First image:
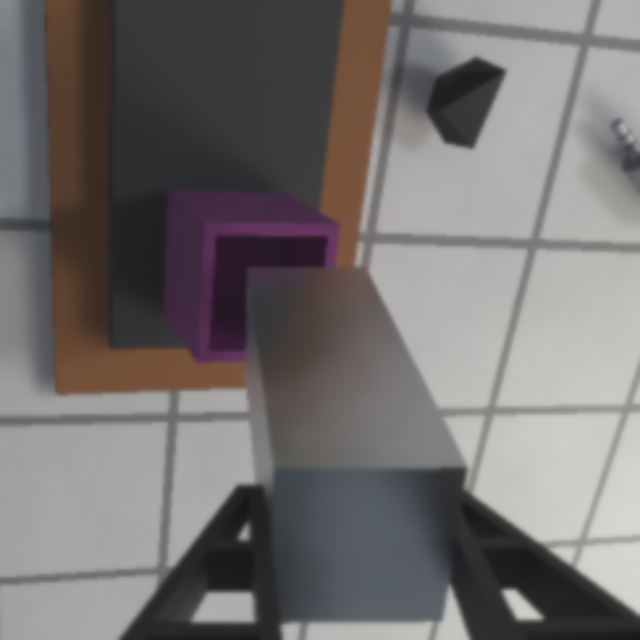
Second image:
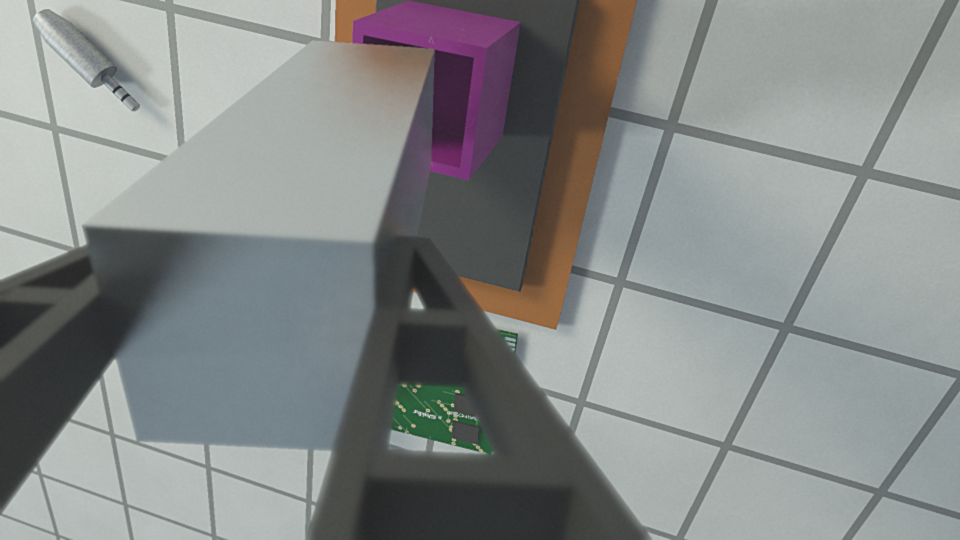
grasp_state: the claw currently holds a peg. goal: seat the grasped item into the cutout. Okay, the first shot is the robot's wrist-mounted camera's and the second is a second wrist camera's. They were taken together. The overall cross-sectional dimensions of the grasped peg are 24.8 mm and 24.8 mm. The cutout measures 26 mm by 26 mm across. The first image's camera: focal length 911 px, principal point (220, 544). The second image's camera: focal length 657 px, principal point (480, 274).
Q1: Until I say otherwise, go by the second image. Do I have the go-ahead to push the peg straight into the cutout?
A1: No. Swing the peg's back end 15 degrees left, pivoting on its tip. Roll it 4 degrees clockwise, as seen from its back end. Move the peg 3.5 mm right and 3.0 mm down in the image. Then slide it straight in.
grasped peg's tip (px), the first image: (303, 324)
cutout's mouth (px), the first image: (267, 294)
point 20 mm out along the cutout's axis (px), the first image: (297, 322)
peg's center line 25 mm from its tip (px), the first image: (315, 369)
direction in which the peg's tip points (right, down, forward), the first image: [-0.01, -0.54, 0.84]
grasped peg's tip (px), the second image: (374, 105)
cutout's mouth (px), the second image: (413, 103)
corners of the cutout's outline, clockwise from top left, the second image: (363, 34), (474, 57), (459, 168), (358, 144)
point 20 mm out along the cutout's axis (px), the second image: (380, 128)
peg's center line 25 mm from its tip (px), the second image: (354, 142)
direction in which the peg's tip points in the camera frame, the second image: [0.00, -0.49, 0.87]
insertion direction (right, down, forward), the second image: [0.25, -0.48, 0.84]
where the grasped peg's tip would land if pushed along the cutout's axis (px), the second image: (398, 89)
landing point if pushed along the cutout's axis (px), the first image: (282, 305)
